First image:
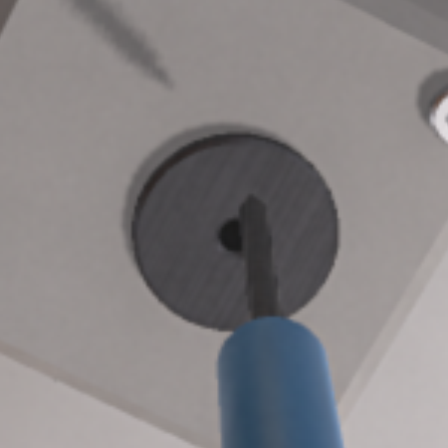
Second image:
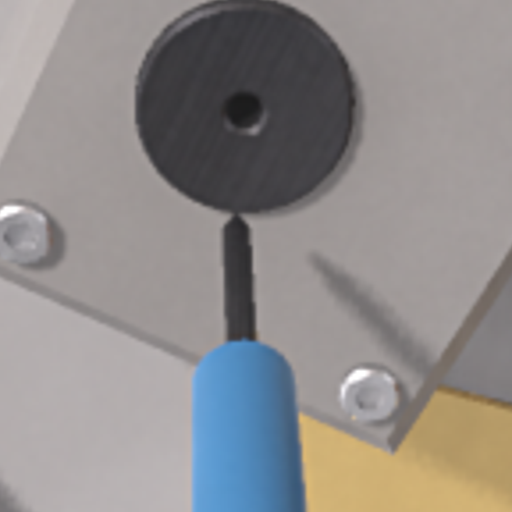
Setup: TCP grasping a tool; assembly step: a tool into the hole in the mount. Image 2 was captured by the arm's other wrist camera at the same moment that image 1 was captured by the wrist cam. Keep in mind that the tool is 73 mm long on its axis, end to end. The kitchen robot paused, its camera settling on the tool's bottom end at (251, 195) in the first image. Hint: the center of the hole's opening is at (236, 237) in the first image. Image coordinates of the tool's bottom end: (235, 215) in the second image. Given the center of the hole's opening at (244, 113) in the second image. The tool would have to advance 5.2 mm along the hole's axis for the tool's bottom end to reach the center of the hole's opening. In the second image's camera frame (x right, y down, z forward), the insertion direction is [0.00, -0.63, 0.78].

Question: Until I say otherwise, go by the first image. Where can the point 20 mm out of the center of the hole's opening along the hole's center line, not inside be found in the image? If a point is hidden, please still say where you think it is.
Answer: (257, 356)
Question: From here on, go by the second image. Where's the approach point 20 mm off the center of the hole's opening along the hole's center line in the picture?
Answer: (242, 238)
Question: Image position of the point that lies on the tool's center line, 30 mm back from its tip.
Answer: (245, 423)
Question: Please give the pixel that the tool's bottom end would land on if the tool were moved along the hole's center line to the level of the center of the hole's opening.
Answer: (236, 183)
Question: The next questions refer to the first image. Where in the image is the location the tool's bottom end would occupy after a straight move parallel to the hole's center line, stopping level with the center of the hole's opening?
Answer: (245, 171)
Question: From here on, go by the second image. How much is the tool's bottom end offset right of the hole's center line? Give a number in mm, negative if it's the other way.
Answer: -0.5
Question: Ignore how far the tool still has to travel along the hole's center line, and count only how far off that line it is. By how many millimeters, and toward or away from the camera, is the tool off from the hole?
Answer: 5.4 mm away from the camera.
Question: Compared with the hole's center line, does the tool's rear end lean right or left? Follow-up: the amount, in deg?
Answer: right, 2°
